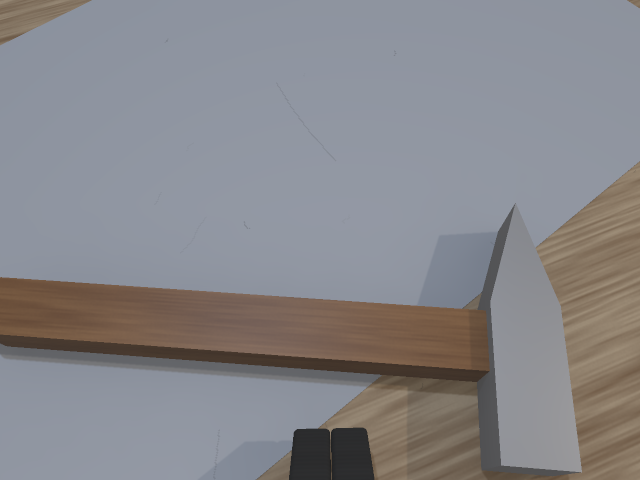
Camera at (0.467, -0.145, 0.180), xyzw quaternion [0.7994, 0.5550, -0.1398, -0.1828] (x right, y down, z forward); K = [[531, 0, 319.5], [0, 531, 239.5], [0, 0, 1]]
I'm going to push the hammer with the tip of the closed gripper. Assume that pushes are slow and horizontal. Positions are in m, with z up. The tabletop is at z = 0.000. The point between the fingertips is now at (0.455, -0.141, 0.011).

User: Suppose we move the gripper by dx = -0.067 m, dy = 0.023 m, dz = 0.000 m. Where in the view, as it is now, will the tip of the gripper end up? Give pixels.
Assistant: (324, 242)

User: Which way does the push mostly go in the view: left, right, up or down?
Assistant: up

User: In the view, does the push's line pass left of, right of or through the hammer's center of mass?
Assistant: Left of it

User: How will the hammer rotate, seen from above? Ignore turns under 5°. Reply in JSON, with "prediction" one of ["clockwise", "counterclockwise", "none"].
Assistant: {"prediction": "clockwise"}
